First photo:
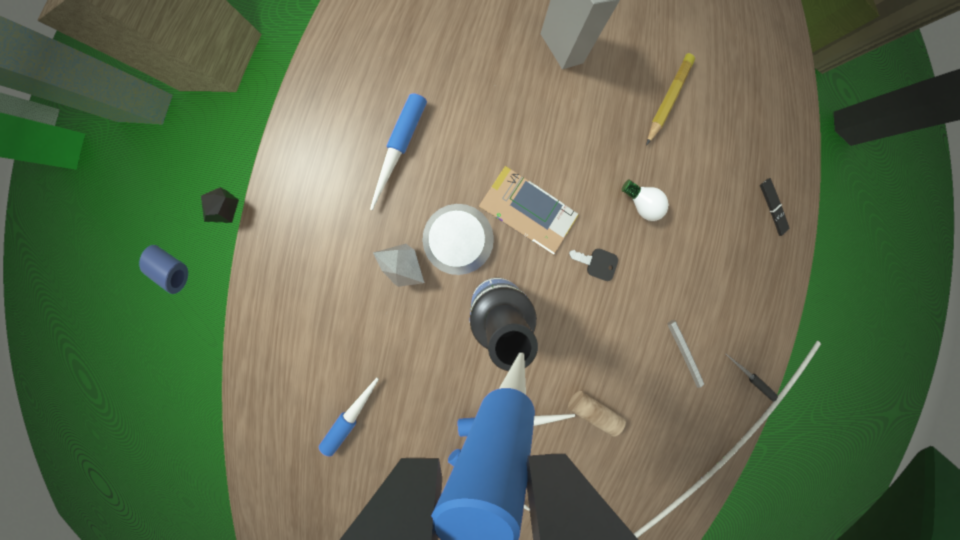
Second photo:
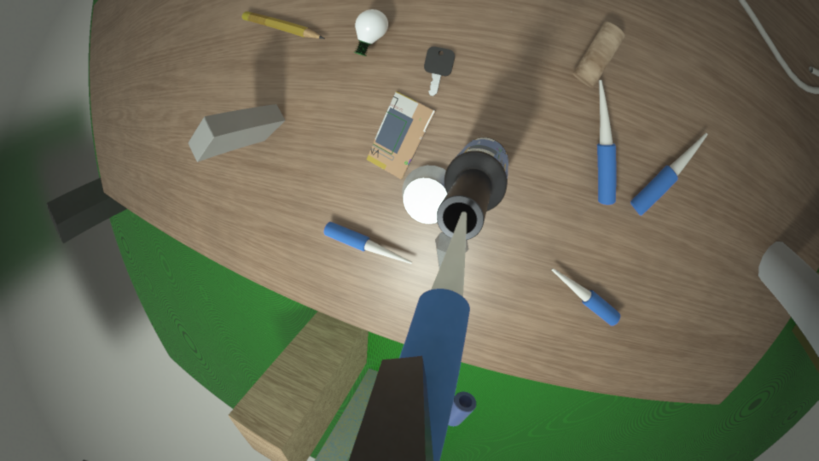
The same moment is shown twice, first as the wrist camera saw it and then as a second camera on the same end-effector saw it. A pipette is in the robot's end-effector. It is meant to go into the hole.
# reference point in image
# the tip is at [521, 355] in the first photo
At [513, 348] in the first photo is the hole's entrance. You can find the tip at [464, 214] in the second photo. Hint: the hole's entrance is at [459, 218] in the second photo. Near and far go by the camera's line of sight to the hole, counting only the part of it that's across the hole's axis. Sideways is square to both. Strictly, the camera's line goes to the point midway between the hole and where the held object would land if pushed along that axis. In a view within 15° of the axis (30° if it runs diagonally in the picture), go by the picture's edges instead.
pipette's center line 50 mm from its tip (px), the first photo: [507, 411]
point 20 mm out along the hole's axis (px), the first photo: [518, 363]
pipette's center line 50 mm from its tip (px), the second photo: [443, 306]
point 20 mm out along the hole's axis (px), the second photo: [450, 239]
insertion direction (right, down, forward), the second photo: [0.32, -0.41, 0.85]
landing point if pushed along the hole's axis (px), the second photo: [464, 212]
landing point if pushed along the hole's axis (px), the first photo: [520, 353]
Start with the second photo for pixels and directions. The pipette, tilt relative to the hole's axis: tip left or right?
left
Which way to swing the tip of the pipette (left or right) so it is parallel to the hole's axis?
right
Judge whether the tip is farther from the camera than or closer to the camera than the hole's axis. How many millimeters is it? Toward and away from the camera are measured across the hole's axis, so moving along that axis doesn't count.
closer, 3.9 mm
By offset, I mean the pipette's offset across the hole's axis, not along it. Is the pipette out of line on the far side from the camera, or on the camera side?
On the camera side, 3.9 mm.
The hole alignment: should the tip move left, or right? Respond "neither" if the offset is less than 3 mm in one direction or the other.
neither
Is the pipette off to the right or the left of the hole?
It's off to the right.
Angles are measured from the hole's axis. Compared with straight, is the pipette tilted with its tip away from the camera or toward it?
It's tilted with its tip toward the camera.
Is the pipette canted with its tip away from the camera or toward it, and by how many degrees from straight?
Tip toward the camera, 9°
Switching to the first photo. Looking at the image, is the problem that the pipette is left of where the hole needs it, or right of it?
It's right of it.
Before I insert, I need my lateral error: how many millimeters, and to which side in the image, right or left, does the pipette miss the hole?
2.1 mm, right
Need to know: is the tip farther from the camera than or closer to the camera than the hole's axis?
farther
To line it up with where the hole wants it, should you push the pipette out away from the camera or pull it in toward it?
Pull in
